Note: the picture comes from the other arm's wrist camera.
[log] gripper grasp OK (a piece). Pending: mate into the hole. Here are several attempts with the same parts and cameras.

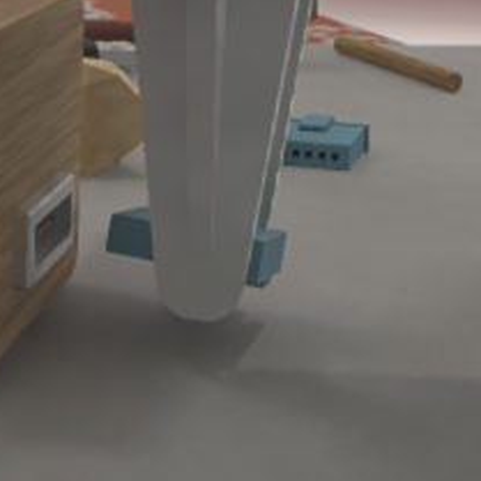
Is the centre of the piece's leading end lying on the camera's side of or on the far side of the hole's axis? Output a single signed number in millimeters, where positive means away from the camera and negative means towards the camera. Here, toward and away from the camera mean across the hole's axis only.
6.2
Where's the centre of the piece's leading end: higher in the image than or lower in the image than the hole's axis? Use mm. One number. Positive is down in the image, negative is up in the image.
-1.1
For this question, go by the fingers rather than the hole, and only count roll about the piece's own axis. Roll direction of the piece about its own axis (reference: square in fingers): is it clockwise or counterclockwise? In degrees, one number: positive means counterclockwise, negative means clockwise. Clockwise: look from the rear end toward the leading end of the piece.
-15
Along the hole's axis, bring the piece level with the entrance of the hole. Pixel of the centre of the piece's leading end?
[65, 222]
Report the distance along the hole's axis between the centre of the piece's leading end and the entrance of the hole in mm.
8.1 mm

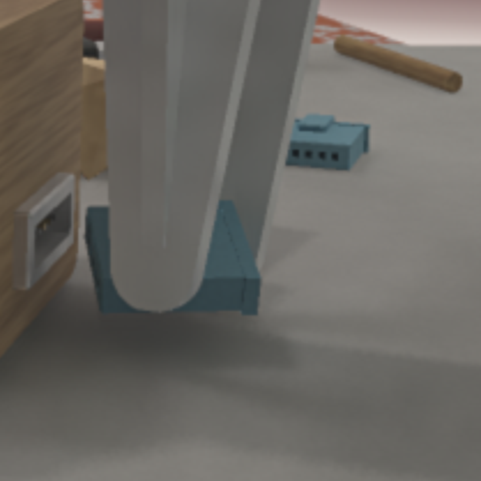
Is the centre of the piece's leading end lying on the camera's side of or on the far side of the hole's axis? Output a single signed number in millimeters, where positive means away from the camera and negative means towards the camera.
0.9
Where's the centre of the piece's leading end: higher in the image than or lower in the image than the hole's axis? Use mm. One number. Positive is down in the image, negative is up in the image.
3.2
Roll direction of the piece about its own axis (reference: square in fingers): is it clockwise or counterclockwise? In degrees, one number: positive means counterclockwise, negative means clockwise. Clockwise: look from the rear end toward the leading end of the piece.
27
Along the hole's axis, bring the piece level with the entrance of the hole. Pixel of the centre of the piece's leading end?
[53, 254]
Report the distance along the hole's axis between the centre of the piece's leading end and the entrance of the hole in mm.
5.3 mm

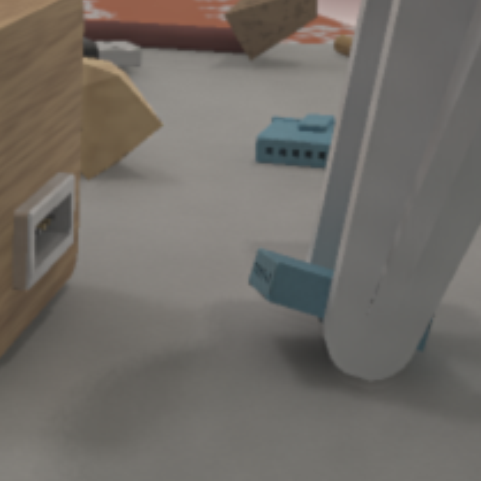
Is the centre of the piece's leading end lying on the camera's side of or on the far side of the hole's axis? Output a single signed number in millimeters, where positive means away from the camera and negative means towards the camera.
1.5
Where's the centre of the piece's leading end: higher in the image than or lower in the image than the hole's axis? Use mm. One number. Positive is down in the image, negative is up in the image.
3.2
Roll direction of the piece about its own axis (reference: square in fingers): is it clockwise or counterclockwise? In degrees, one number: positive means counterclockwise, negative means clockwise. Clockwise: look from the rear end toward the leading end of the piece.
-12
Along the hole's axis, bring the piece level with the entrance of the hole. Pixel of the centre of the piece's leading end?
[54, 254]
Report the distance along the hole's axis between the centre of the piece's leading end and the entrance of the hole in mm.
27.4 mm

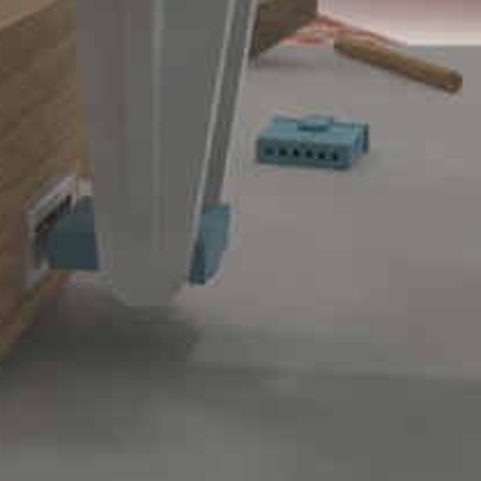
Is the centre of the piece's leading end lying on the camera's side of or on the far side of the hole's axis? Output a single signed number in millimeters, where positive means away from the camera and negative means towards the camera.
0.2
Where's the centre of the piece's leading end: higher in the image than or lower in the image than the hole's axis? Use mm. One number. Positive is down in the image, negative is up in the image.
-0.1
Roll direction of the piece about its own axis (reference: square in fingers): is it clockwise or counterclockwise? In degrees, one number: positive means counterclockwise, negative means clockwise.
0
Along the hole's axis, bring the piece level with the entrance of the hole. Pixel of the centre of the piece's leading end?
[54, 229]
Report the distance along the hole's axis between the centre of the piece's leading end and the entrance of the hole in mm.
1.5 mm

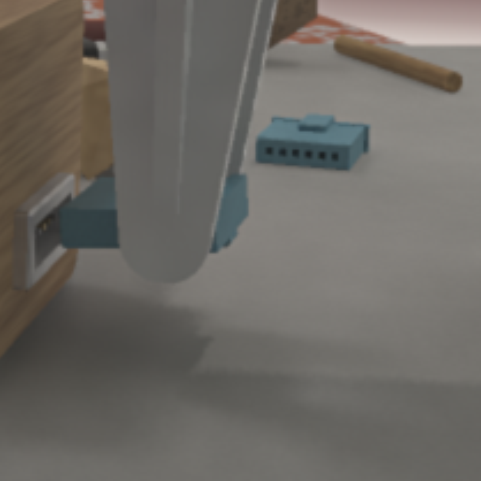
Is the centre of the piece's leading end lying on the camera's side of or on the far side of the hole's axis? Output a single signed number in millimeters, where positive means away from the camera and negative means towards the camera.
-1.0
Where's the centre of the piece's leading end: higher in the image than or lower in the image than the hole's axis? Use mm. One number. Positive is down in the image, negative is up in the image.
-2.7
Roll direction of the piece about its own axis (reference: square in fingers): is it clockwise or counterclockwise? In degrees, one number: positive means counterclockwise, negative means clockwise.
0
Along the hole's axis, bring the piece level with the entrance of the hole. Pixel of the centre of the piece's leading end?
[53, 209]
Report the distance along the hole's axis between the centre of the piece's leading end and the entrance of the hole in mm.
3.5 mm

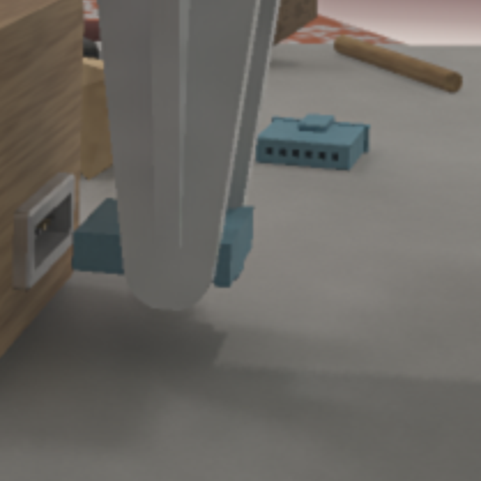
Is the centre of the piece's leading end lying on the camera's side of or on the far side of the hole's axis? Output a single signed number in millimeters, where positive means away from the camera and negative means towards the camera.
0.0
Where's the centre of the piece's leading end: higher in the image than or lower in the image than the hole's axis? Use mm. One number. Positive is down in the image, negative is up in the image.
0.0
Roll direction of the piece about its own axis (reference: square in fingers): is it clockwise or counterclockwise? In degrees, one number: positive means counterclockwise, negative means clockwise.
0
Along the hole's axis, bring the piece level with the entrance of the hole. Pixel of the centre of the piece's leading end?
[53, 229]
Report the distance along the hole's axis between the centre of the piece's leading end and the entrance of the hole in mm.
4.6 mm

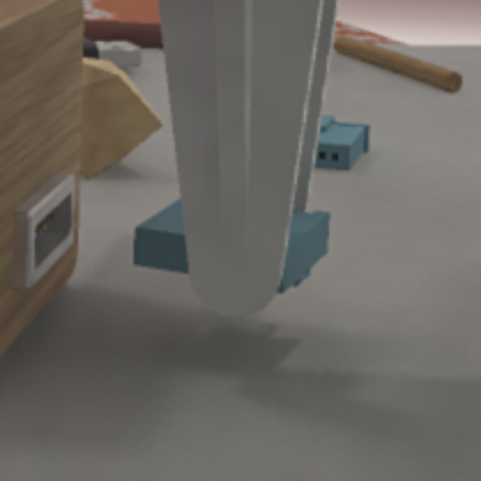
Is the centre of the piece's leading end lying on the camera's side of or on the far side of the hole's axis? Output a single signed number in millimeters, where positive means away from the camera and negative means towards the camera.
3.6
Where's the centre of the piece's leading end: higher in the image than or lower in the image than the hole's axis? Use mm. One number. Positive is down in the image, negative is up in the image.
-1.4
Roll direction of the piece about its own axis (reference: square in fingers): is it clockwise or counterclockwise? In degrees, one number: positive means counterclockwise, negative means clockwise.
1
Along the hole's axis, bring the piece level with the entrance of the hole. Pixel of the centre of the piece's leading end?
[61, 219]
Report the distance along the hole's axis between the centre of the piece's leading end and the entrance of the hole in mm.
13.2 mm

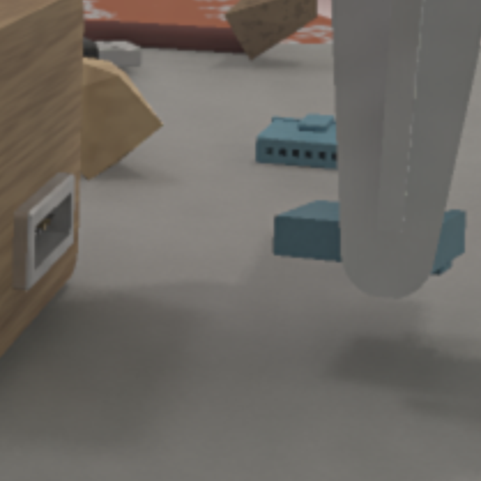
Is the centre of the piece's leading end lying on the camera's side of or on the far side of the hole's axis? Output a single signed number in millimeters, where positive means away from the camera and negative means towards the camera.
5.2
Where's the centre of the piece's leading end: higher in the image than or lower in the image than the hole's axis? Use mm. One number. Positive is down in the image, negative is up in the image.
-3.0
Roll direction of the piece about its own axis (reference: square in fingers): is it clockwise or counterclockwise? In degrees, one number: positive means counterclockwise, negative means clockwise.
0
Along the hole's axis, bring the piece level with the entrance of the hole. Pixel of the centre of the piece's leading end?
[64, 207]
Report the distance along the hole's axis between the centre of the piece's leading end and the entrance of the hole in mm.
30.7 mm
